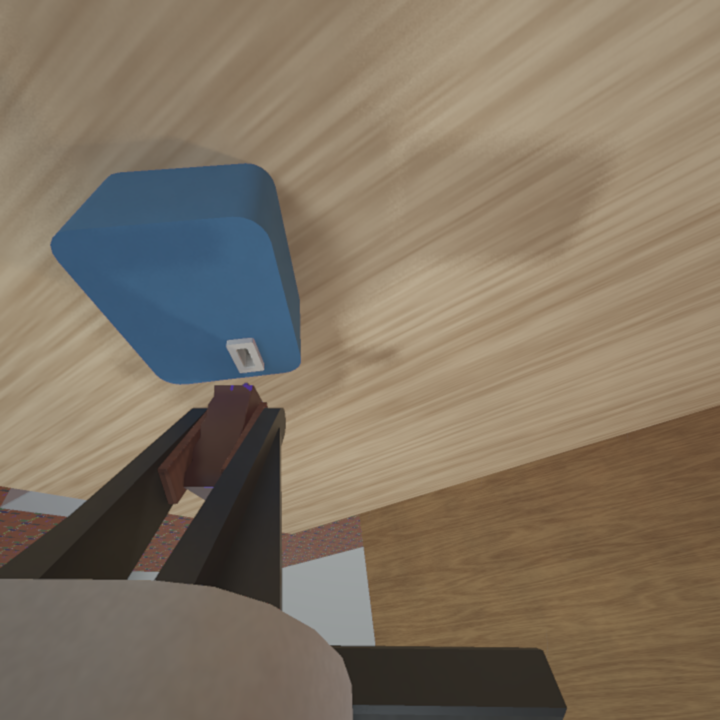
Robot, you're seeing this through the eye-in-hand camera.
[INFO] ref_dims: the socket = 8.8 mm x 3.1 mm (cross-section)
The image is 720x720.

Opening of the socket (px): [246, 358]
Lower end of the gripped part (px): [248, 386]
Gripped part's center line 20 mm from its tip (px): [232, 448]
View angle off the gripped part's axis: 60°
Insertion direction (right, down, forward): [-0.13, -0.77, 0.63]
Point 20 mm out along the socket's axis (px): [239, 415]
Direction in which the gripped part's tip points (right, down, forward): [0.01, -0.80, 0.61]
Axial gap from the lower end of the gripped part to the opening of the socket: 7 mm
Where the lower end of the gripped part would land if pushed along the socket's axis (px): [250, 368]
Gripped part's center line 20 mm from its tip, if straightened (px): [241, 447]
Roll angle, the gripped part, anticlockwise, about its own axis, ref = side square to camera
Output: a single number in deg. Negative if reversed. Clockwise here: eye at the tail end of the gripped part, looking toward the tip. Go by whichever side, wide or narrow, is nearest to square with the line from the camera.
24
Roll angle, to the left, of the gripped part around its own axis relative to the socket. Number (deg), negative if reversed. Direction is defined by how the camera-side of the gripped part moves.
1
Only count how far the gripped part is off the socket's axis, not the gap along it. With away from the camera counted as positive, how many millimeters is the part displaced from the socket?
5 mm
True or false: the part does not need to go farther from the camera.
True
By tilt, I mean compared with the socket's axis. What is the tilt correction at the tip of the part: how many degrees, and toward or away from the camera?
5° away from the camera
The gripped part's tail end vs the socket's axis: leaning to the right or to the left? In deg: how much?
Left, 7°
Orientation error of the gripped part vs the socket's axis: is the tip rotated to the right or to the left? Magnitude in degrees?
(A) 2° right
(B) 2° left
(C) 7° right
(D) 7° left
C
